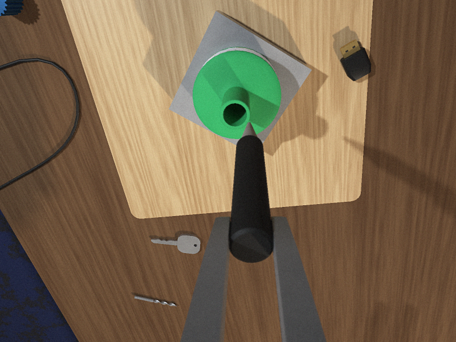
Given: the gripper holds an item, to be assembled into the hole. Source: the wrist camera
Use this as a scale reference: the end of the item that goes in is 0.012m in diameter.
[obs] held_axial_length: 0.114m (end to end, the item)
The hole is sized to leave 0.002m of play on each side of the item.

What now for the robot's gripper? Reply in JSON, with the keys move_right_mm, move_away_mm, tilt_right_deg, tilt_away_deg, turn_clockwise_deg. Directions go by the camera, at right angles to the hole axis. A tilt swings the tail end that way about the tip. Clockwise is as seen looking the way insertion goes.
{"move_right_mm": -9.4, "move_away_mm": 0.1, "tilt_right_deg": 0, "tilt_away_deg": 0, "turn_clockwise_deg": 0}
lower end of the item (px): (249, 123)
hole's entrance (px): (234, 115)
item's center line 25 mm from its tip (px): (249, 139)
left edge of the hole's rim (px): (222, 114)
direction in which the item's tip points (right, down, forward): [0.06, -0.47, 0.88]
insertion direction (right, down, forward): [0.05, -0.47, 0.88]
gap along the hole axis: 16.8 mm
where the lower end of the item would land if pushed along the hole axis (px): (249, 115)
